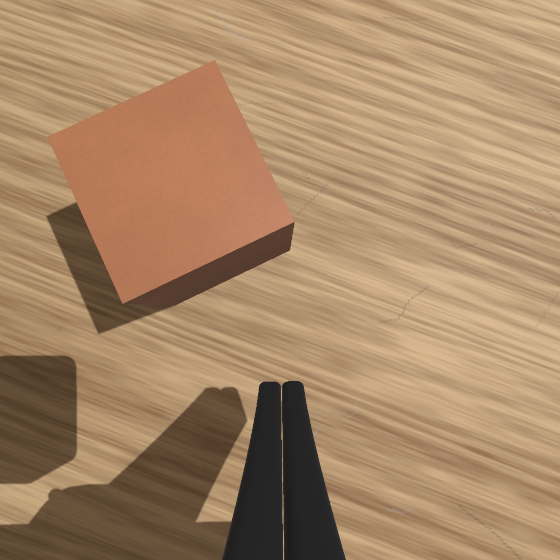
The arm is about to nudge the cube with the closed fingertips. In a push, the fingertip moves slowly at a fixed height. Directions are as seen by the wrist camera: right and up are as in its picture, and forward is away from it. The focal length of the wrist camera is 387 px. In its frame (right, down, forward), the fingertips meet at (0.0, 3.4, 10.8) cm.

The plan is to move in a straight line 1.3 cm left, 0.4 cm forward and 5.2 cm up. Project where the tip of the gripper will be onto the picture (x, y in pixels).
(237, 218)

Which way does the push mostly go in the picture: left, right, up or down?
up

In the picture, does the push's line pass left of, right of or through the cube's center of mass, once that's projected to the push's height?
Right of it

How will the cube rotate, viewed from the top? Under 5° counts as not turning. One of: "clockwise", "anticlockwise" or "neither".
anticlockwise
